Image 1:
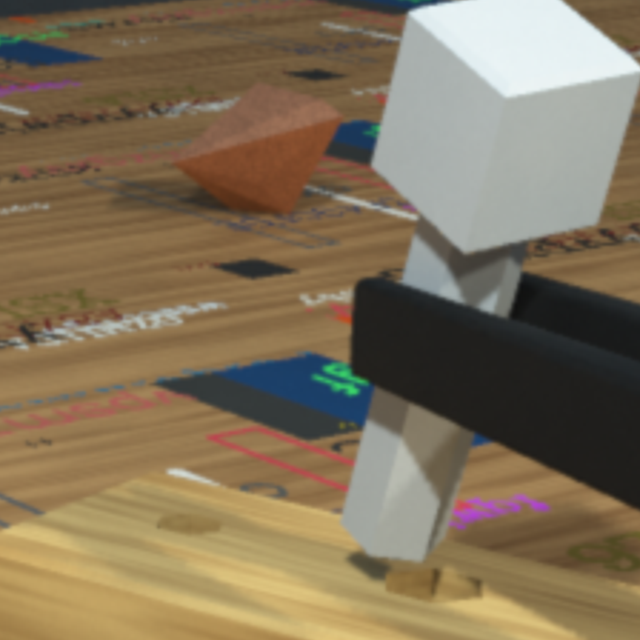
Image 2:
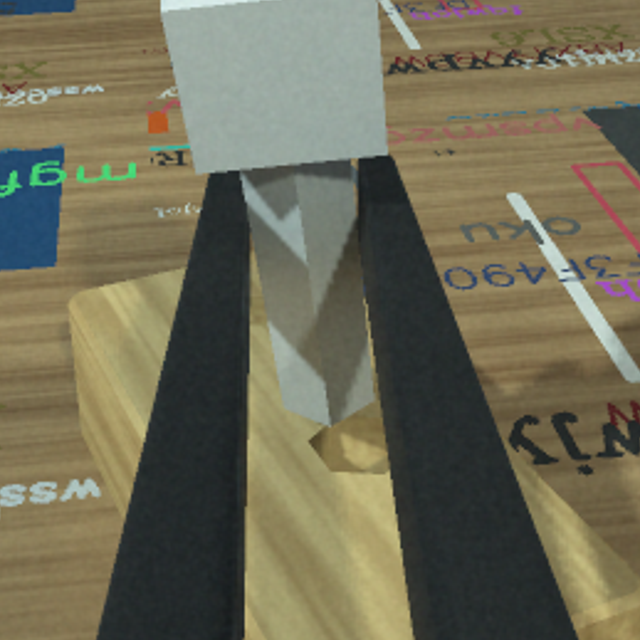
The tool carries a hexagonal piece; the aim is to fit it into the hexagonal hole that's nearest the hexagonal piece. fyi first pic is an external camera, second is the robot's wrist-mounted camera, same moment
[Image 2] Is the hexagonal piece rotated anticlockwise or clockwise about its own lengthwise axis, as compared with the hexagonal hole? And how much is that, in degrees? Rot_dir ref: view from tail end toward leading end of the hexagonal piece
clockwise, 22.7°
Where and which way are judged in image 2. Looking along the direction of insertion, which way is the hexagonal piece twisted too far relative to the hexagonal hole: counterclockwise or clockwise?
clockwise
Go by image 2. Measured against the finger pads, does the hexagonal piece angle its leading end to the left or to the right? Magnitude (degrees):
right, 4.9°
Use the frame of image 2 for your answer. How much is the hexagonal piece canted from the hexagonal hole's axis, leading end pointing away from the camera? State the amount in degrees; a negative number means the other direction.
+21.2
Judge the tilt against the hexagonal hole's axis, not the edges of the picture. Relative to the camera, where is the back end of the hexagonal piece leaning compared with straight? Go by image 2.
Toward the camera
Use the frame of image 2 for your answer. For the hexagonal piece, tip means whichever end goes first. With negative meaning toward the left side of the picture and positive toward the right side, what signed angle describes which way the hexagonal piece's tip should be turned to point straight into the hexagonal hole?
-3.9°
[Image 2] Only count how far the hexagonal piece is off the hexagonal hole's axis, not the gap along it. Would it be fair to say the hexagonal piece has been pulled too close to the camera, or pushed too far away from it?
pushed
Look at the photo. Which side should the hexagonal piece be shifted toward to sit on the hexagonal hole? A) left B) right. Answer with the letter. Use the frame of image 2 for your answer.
B
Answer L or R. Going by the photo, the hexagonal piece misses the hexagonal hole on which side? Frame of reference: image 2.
L
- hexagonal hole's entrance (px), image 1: (433, 585)
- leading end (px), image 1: (391, 534)
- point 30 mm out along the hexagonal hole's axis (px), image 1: (451, 349)
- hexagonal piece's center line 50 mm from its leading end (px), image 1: (483, 194)
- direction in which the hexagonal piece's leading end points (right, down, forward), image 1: [-0.09, 0.78, 0.62]
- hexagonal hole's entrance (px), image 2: (360, 444)
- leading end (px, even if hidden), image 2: (327, 386)
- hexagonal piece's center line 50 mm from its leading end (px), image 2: (287, 98)
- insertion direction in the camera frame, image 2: [0.03, 0.92, 0.40]
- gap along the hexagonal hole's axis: 5.9 mm
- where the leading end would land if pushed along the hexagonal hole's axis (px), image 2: (328, 425)
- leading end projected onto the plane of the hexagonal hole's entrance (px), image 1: (388, 580)
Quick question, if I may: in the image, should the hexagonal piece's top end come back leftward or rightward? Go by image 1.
It should come back 8.9° leftward.
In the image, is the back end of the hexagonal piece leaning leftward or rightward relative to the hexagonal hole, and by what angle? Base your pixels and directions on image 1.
Rightward, 8.9°
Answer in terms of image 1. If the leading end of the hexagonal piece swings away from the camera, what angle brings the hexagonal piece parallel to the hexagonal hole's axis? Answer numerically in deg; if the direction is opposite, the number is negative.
-19.7
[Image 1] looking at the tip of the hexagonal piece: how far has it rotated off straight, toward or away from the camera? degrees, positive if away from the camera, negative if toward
+19.7°
